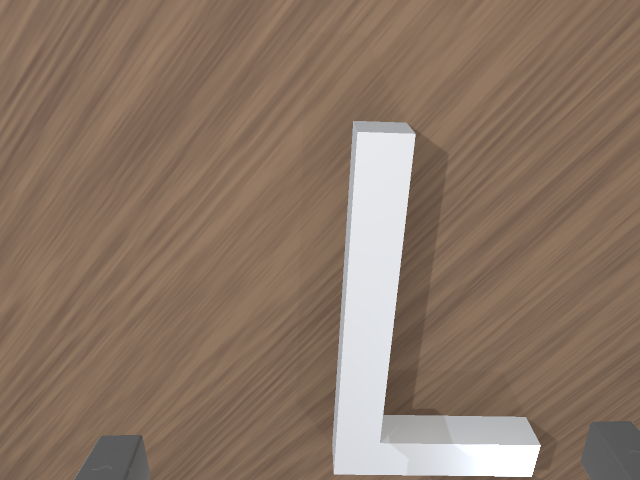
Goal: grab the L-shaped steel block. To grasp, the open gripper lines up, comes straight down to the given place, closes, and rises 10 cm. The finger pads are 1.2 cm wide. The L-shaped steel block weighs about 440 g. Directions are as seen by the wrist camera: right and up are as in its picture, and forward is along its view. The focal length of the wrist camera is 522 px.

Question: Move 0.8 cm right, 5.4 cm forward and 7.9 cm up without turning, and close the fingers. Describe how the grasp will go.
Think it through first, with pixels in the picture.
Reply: Open fingertips: (230, 128) and (522, 122)
Their height above the table: 0.8 cm
Way in: clear.
The fingers overlap it by 0.8 cm from their tips.
Width at the pads: 1.7 cm
Once gripped, the pads press on it head-on.
Weight: about 440 g
Center of mass: (395, 362), 9.0 cm horizontally from the middle of where it's gripped
That's more twist than the pads can resist.
Answer: It swings in the fingers, since they grip too far from its center of mass.

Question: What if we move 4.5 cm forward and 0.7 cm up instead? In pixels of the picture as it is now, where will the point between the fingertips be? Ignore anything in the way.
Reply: (353, 364)

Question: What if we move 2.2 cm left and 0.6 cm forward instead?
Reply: (265, 438)

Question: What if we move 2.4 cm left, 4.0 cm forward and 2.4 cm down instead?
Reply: (270, 475)
